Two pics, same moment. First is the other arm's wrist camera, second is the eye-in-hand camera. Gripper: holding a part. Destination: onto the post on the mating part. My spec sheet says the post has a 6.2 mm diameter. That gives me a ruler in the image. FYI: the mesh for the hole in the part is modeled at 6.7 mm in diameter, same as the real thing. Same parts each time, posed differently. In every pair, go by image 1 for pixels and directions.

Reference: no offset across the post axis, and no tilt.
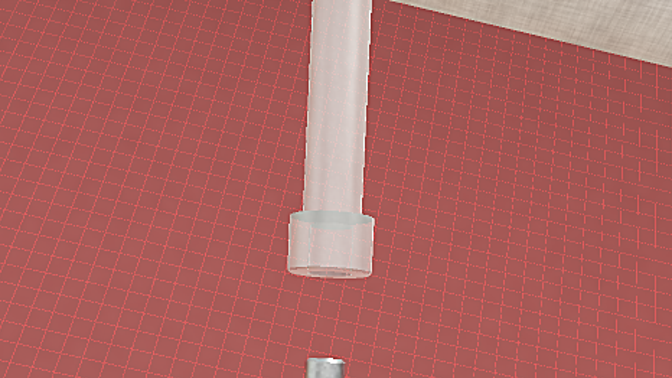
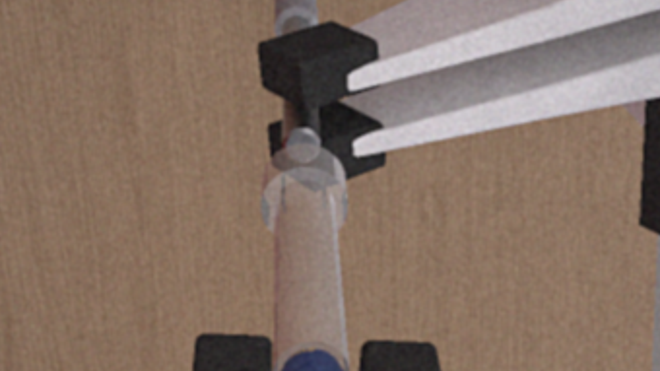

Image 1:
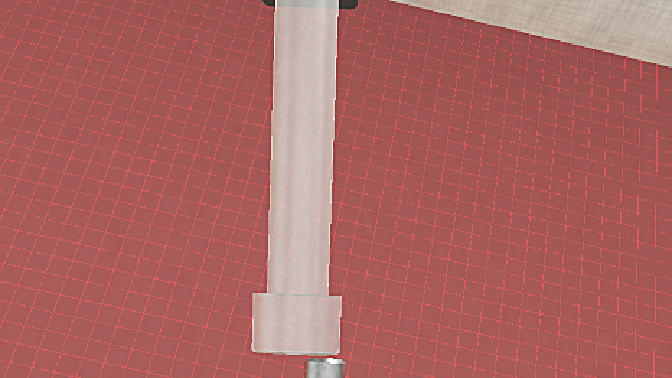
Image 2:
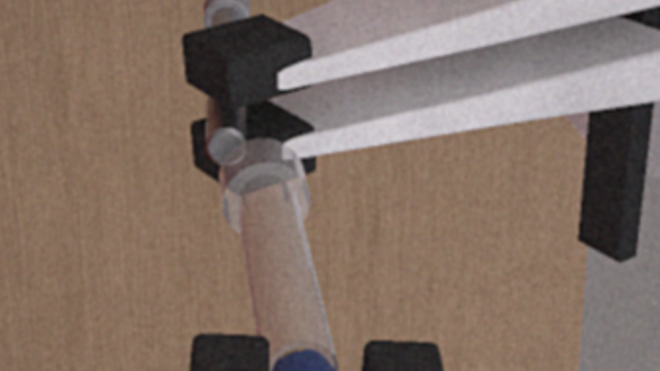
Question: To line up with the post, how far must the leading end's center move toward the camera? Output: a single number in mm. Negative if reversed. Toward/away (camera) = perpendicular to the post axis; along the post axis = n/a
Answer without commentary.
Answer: -5.3

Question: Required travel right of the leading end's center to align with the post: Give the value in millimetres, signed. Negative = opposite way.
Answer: +4.5

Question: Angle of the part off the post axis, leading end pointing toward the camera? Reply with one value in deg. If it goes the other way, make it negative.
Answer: -4

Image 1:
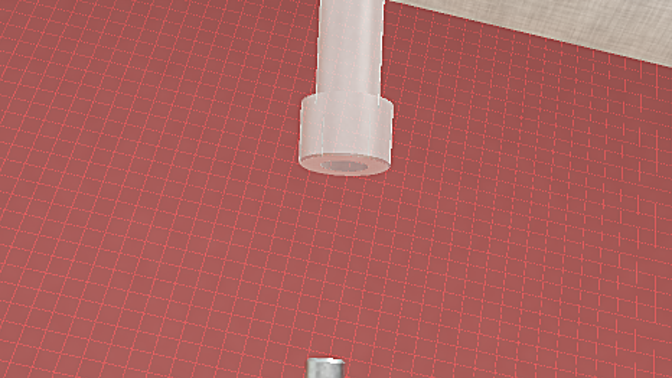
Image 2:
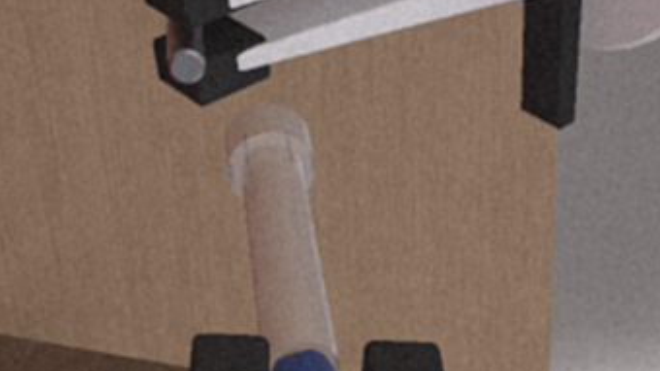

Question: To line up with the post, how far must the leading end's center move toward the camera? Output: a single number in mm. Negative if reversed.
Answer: -11.2

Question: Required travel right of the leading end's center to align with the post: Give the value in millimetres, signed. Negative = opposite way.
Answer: -1.5

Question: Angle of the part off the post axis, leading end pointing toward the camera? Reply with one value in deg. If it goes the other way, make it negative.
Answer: 0

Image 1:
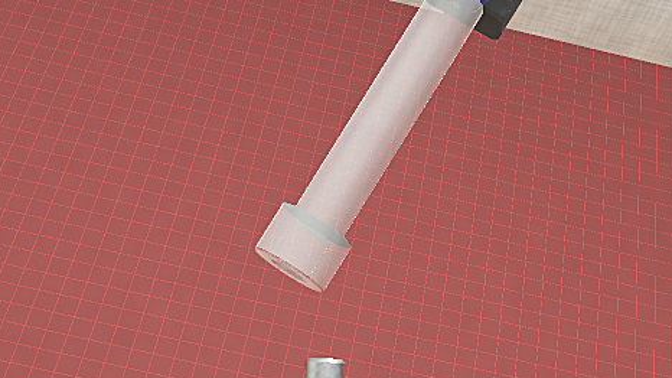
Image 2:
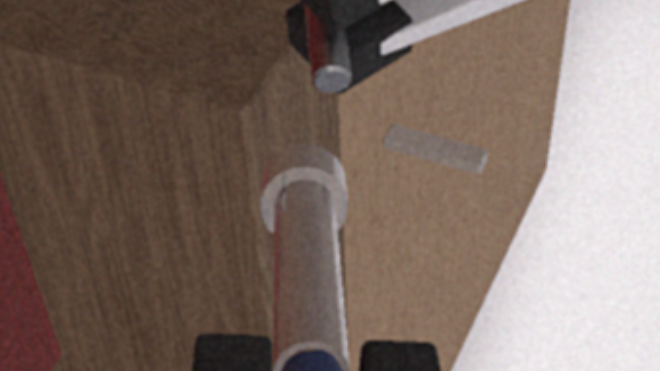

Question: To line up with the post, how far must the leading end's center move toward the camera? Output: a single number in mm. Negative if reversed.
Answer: +5.7

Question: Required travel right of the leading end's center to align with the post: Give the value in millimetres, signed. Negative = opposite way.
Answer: +6.4

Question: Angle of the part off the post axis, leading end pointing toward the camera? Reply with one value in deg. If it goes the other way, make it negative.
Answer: +2
